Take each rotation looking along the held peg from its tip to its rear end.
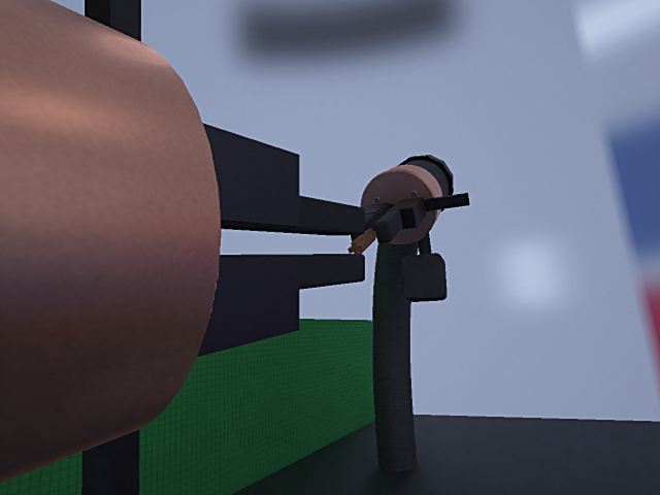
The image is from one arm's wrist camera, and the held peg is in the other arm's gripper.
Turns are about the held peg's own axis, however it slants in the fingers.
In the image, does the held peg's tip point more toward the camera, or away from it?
toward
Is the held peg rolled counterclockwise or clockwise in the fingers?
counterclockwise
